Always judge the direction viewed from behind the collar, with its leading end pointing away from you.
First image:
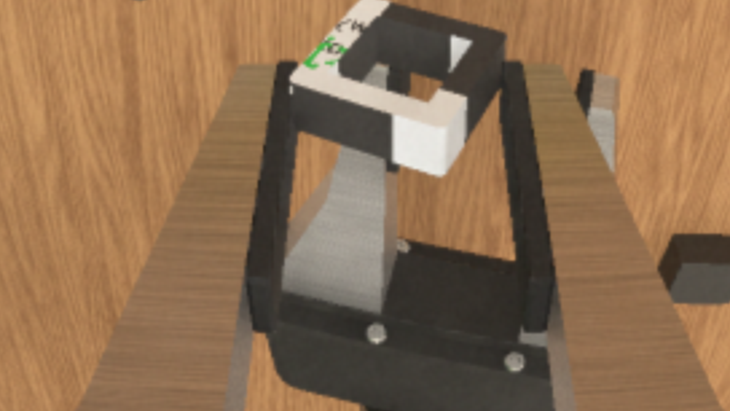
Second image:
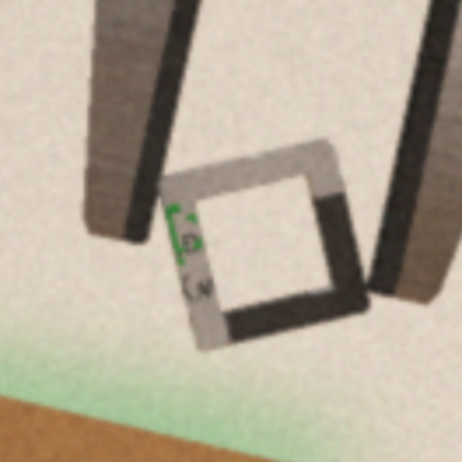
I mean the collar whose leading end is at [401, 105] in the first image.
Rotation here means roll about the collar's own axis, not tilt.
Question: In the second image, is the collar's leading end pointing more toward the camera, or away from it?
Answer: Toward

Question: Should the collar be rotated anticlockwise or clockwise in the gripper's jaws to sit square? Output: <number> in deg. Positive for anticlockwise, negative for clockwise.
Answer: 25
